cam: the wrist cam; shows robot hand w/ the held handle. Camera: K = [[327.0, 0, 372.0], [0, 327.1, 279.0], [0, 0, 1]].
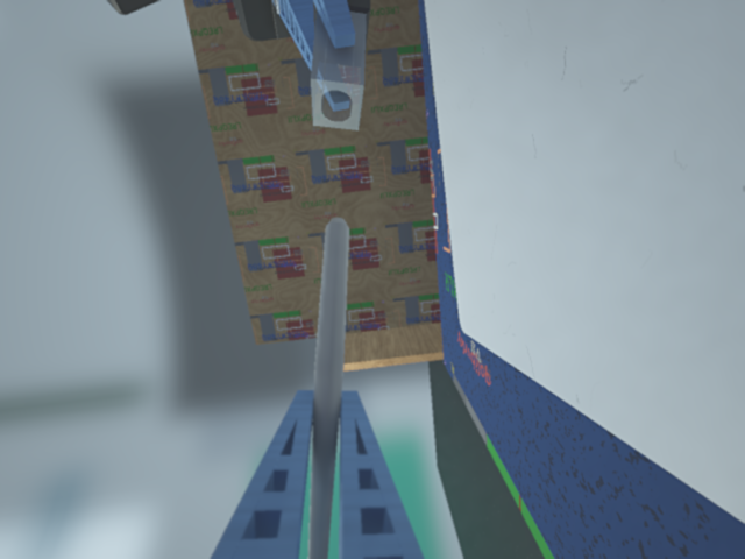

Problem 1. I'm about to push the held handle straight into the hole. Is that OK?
Not yet. Tilt the held handle's tail end 11° to the far side, pivoting on its leading end. Shift the held handle 3.0 mm left. Then slide it straight in.

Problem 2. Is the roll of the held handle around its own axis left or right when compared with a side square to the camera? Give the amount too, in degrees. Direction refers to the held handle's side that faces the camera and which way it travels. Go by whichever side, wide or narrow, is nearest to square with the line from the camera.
0°

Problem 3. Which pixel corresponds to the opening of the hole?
(336, 106)

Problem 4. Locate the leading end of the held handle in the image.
(337, 223)

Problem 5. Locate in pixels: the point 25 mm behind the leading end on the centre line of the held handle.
(334, 284)

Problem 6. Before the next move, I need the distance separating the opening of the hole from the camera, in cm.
15.3 cm

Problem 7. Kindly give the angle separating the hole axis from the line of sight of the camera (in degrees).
47°

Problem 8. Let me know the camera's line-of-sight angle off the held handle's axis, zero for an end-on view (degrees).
54°

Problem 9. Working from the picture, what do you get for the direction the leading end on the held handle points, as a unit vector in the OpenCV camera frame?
[0.00, -0.90, 0.44]

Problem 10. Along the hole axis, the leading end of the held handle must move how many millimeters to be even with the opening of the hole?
51.9 mm

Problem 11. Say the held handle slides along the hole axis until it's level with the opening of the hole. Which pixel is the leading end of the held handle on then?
(343, 108)
